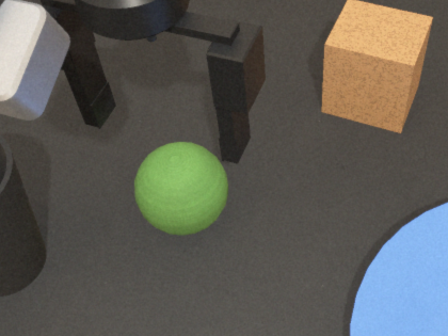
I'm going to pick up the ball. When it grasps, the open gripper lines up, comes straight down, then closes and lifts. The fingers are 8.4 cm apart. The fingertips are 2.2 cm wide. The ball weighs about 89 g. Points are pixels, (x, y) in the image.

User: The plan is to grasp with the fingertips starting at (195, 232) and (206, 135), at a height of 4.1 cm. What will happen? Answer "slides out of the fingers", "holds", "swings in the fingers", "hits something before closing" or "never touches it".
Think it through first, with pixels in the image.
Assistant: Way in: clear.
The fingers overlap it by 2.5 cm from their tips.
Width at the pads: 6.1 cm
Once gripped, the pads press on it about 15° from head-on.
Weight: about 89 g
Center of mass: (181, 188), 1.5 cm horizontally from the middle of where it's gripped
The pads can hold that.
Answer: holds
